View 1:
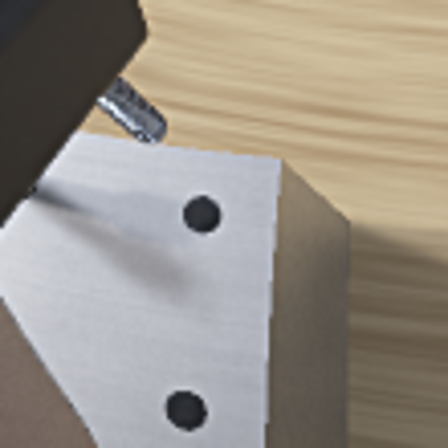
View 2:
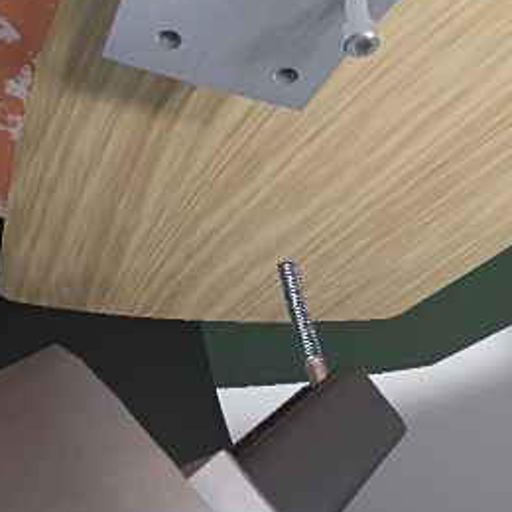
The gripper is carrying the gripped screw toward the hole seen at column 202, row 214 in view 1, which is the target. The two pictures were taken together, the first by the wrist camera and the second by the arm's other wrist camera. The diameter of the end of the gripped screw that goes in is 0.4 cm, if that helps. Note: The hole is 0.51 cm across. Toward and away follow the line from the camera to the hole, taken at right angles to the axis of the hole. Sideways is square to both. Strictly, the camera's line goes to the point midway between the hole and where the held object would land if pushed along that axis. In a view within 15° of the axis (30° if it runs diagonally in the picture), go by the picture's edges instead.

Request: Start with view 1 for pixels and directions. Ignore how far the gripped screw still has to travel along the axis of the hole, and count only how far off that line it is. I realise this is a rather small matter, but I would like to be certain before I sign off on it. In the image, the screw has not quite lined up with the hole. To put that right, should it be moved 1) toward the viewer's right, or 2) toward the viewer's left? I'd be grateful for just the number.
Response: 2
